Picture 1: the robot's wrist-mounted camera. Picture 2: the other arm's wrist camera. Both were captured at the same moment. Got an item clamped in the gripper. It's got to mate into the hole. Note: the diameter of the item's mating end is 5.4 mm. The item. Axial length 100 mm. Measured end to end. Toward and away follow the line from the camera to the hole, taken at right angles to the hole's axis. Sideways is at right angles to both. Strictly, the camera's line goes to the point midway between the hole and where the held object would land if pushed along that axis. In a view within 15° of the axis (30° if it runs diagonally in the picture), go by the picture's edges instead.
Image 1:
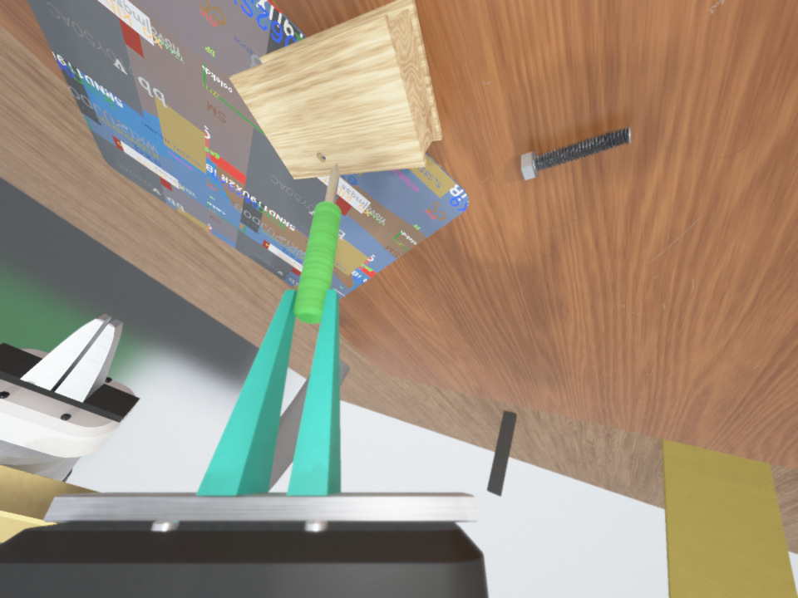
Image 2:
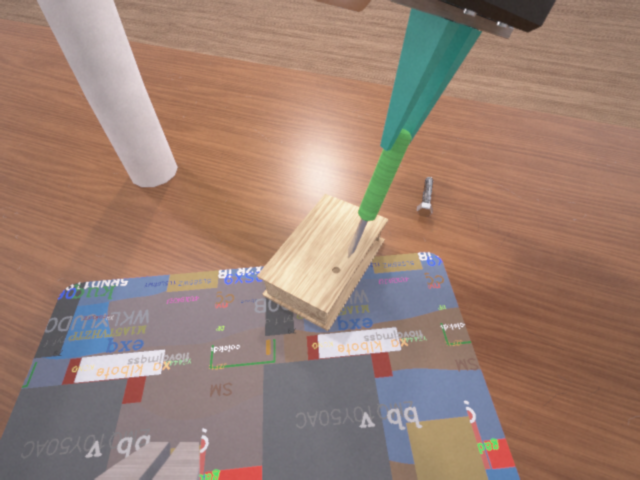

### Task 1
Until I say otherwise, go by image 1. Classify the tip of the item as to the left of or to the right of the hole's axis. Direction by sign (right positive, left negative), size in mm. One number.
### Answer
8.3
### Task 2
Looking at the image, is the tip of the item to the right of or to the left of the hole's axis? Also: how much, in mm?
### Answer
right, 8.3 mm
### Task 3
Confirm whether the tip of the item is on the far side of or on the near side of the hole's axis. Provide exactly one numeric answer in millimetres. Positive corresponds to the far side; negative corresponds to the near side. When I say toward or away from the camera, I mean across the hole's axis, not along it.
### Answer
-9.1
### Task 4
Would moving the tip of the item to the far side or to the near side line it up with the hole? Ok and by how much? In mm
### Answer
far side, 9.1 mm
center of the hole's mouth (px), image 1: (321, 157)
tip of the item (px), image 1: (336, 163)
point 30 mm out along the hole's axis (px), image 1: (292, 188)
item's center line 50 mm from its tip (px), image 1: (325, 226)
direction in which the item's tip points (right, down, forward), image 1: [0.00, -0.85, 0.52]
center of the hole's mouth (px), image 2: (336, 270)
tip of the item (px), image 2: (348, 258)
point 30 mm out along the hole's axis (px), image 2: (336, 245)
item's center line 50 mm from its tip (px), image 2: (372, 202)
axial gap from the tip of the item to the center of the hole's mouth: 2.9 mm
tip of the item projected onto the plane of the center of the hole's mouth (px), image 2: (348, 260)
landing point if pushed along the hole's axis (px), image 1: (339, 160)
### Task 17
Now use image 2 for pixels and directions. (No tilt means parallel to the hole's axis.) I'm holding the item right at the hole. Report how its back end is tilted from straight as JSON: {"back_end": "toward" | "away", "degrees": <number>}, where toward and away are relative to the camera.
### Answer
{"back_end": "away", "degrees": 16}
